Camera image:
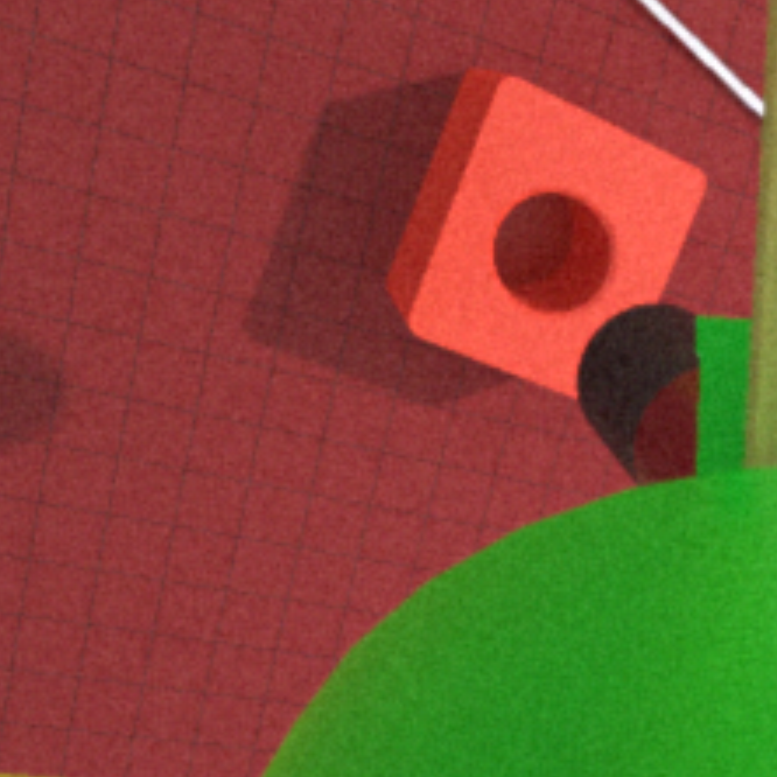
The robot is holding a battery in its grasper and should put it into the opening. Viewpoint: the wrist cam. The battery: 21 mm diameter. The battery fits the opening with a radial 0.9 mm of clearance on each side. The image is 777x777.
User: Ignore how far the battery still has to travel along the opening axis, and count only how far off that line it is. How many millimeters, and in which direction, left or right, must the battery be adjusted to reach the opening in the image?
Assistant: 5.6 mm, right
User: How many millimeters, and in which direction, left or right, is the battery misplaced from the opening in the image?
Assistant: 5.6 mm, left
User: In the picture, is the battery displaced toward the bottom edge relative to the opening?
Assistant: Yes
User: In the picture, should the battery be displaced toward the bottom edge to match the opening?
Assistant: No
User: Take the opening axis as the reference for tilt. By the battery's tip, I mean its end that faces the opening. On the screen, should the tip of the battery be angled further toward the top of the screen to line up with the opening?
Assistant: No
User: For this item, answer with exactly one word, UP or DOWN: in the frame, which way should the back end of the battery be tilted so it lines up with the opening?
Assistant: UP
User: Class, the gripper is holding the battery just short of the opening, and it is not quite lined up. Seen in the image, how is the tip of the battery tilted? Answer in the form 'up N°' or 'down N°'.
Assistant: up 5°
